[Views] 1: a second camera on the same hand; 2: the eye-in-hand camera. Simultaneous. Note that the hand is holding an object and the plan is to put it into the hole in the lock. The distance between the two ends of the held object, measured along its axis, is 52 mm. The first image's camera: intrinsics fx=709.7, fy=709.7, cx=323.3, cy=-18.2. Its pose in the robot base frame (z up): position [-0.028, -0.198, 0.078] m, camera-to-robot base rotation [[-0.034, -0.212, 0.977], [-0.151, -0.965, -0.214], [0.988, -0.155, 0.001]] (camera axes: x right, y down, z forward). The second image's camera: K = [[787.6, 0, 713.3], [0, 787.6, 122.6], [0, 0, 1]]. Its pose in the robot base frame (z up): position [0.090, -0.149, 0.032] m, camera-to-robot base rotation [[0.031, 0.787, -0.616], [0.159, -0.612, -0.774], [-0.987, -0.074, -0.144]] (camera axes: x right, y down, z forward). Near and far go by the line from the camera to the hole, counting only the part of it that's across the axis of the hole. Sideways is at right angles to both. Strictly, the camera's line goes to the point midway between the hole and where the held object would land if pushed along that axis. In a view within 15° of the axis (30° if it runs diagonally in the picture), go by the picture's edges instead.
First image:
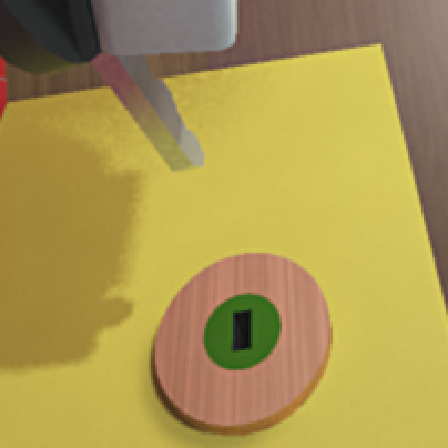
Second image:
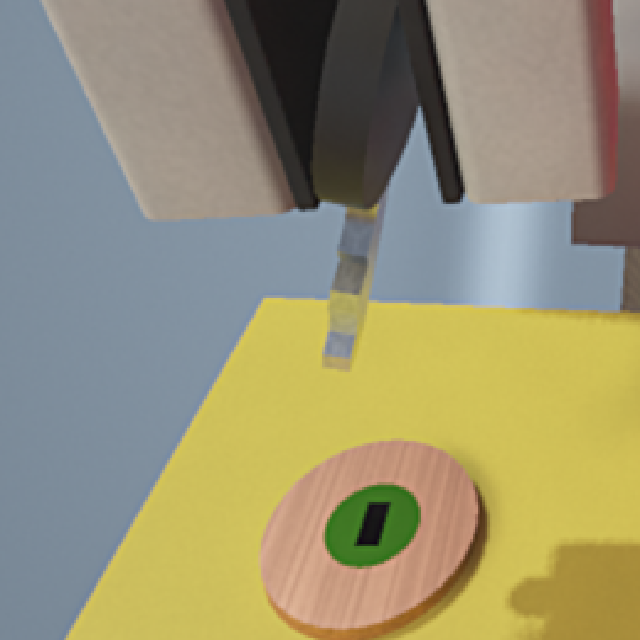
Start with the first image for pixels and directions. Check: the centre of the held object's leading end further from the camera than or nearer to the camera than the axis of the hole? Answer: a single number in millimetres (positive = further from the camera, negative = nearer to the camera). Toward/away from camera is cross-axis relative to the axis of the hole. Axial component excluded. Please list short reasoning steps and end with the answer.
The first image: tip at [194, 163], hole at [242, 330]
The second image: tip at [338, 363], hole at [373, 523]
Let g be the gap along the axis, d the offset away from the first image's camera, and s the offset to the right in the first image
s ≈ 1.3 mm
In the first image it looks 20.4 mm out along the axis: 0.53 g + 0.85 d - 0.01 s = 20.4
In the second image it looks 16.8 mm out along the axis: 0.57 g - 0.82 d + 0.04 s = 16.8
Solving: g = 33.7 mm, d = 3.0 mm
Answer: +3.0

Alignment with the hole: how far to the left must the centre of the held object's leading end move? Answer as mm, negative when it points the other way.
+1.3

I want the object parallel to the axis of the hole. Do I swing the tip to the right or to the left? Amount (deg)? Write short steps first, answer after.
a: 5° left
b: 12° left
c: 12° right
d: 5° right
Tip at [194, 163]
10 mm back along its center line: [159, 114]
If it were straight, that would be at [175, 107]
The difference has a component of 17.0 px to the left
At about 8.62 px/mm, that's 17.0 / 8.62 = 2.0 mm
Its tail end leans asin(2.0 / 10) = 12° that way, so its tip points to the right
Answer: b

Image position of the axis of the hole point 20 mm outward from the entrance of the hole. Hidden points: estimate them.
[213, 250]

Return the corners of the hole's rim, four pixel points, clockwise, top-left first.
[232, 312], [252, 309], [252, 349], [232, 352]

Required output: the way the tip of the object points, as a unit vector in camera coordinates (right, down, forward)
[0.31, 0.74, 0.59]

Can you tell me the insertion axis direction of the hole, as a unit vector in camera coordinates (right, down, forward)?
[0.13, 0.82, 0.56]

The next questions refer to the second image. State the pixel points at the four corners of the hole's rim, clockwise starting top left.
[368, 502], [391, 502], [378, 546], [354, 546]

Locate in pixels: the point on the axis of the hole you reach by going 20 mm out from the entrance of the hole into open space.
[361, 422]

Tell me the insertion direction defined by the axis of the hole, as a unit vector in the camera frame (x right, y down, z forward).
[-0.14, 0.86, 0.49]

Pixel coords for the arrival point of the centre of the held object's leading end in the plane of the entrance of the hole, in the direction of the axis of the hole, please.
[363, 547]

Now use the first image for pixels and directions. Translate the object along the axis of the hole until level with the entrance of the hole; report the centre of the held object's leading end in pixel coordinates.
[244, 309]

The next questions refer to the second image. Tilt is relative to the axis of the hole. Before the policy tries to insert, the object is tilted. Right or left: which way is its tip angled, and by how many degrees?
Left, 11 degrees

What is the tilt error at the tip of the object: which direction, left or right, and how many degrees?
Left, 11°
